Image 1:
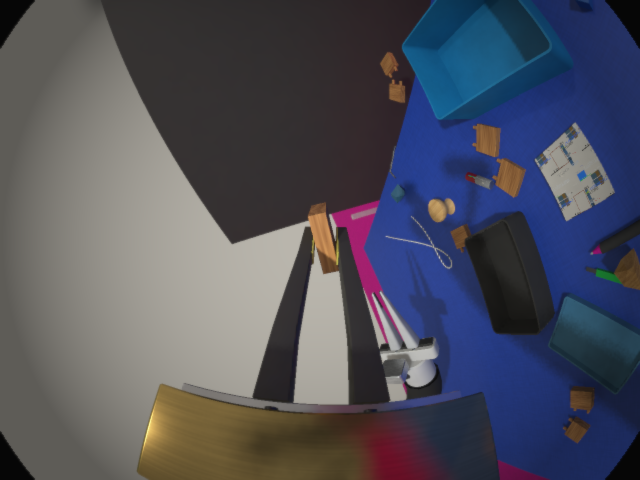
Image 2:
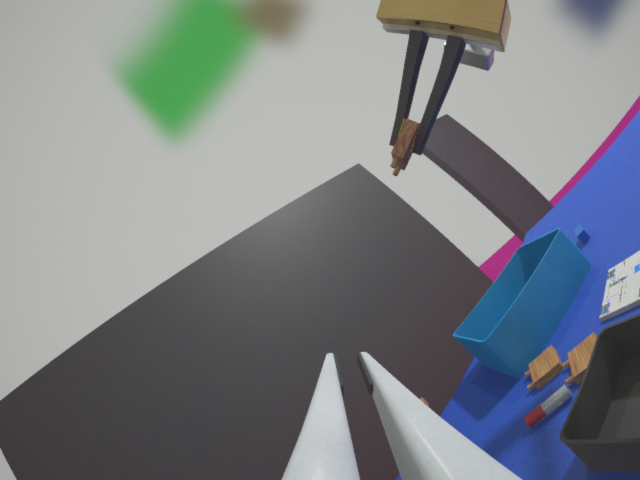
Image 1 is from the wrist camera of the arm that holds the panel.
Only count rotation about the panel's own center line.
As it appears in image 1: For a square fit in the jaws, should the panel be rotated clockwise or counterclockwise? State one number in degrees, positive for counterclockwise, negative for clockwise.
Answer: -14
